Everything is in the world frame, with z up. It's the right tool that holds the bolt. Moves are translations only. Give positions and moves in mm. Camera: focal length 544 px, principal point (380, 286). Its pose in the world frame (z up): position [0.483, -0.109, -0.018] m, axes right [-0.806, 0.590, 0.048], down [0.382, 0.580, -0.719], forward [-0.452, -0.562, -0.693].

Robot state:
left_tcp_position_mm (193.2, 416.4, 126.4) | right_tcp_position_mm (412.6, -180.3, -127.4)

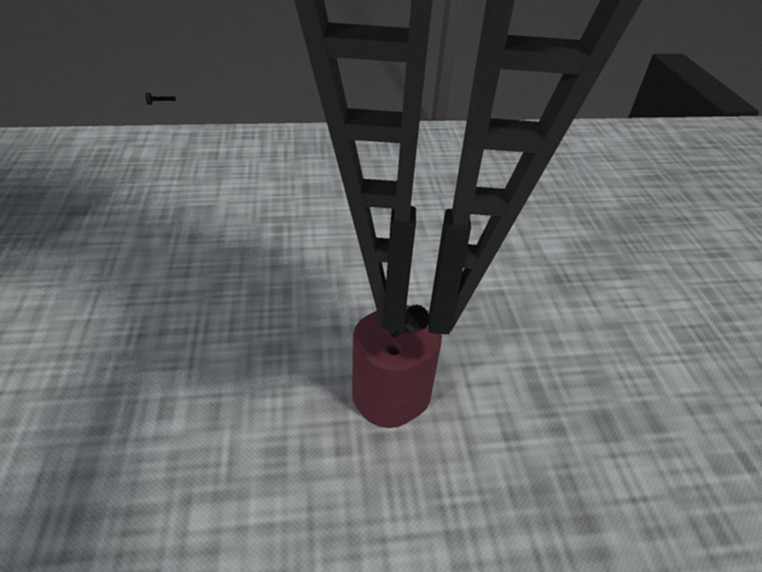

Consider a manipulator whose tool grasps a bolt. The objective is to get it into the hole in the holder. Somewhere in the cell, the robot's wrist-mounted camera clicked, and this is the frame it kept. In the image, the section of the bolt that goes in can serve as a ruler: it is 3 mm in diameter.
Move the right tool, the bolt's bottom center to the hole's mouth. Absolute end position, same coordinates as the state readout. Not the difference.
(414.4, -177.6, -130.9)
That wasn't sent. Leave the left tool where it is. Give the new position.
(193.2, 416.4, 126.4)
